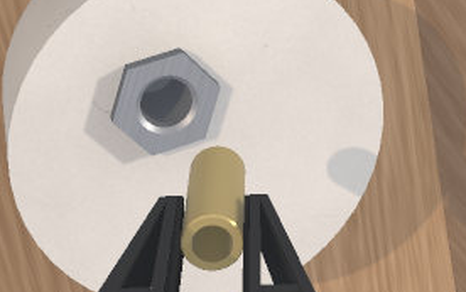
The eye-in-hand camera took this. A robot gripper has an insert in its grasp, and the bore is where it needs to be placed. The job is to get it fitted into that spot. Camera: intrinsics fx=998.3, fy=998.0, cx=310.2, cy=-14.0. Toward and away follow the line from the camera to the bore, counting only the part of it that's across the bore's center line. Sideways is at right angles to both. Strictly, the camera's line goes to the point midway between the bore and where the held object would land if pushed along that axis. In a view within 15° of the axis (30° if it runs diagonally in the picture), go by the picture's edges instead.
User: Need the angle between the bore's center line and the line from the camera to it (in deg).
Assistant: 24.7°
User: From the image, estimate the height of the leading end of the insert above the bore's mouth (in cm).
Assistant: 3.32 cm
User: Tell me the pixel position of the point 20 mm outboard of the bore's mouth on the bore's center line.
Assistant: (185, 142)
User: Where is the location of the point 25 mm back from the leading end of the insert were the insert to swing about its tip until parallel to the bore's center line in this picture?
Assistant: (251, 236)
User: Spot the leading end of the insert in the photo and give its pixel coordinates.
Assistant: (217, 171)
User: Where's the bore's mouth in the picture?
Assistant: (167, 104)
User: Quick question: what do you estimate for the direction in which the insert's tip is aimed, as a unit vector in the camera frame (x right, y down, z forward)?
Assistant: [-0.05, -0.28, 0.96]
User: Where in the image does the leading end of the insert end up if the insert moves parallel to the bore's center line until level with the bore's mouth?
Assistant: (183, 105)
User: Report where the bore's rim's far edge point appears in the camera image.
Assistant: (178, 126)
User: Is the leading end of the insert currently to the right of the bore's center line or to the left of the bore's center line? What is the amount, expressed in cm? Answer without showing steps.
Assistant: right, 0.30 cm
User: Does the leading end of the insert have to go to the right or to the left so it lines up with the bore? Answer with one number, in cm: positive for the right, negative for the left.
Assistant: -0.30
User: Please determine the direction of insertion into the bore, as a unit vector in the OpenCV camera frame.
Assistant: [-0.31, -0.27, 0.91]
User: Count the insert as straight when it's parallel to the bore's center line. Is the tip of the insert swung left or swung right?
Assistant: It's swung right.
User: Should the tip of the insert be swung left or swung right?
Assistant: It should be swung left.
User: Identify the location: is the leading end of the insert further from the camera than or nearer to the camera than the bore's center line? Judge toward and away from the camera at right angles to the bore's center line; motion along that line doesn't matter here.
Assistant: further
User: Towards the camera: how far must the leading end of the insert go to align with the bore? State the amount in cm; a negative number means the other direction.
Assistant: 0.20
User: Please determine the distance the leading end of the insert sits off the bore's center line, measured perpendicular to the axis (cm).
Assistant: 0.36 cm
